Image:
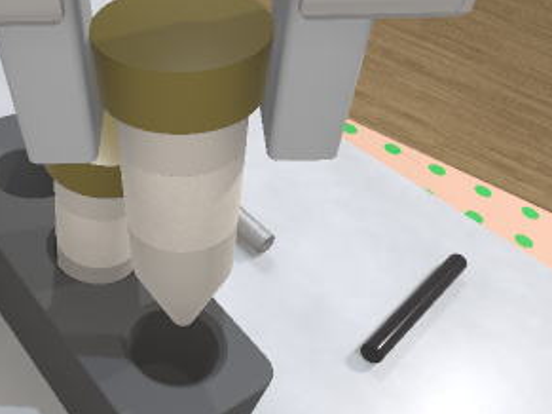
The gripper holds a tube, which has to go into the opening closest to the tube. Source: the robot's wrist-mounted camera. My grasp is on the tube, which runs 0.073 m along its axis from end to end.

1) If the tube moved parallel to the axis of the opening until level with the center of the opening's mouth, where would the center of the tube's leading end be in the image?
[178, 333]
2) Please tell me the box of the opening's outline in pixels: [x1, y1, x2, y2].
[128, 305, 220, 382]
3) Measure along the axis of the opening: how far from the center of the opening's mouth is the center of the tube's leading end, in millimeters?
8 mm
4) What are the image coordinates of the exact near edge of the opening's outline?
[164, 380]
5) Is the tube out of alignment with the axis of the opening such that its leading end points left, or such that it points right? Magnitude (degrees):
Right, 10.1 degrees
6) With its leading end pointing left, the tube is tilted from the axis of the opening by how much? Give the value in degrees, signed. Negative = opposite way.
-10.1
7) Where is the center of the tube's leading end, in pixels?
[183, 317]
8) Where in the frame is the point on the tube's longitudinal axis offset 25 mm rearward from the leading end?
[182, 250]
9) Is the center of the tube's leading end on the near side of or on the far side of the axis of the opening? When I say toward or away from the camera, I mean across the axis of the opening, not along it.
Far side
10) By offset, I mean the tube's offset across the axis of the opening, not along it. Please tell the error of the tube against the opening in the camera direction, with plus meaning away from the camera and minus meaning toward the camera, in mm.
+3 mm
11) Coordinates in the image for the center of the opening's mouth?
[175, 341]
